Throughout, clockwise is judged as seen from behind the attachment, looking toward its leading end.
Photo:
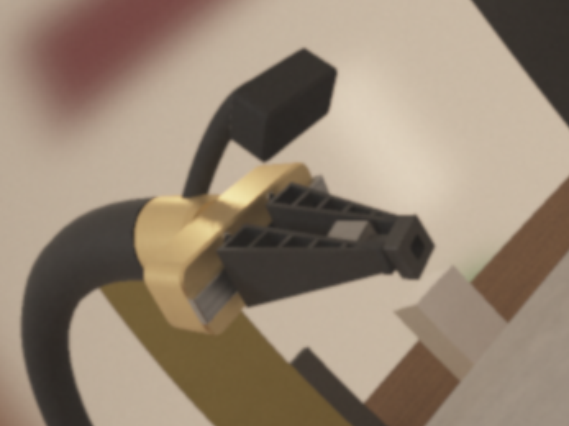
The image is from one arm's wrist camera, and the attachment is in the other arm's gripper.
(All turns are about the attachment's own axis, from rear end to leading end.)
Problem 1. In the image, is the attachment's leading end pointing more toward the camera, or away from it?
Toward
